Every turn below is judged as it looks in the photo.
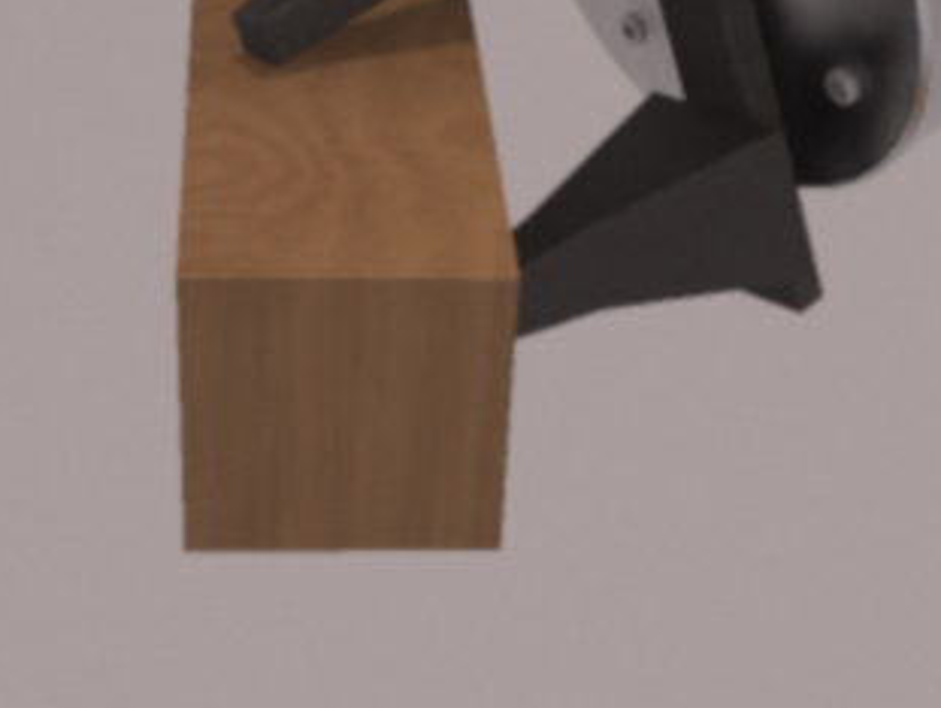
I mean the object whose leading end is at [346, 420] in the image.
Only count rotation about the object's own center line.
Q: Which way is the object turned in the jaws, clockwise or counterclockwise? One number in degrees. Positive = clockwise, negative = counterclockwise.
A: 19
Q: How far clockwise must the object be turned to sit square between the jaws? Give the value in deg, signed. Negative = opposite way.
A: -19
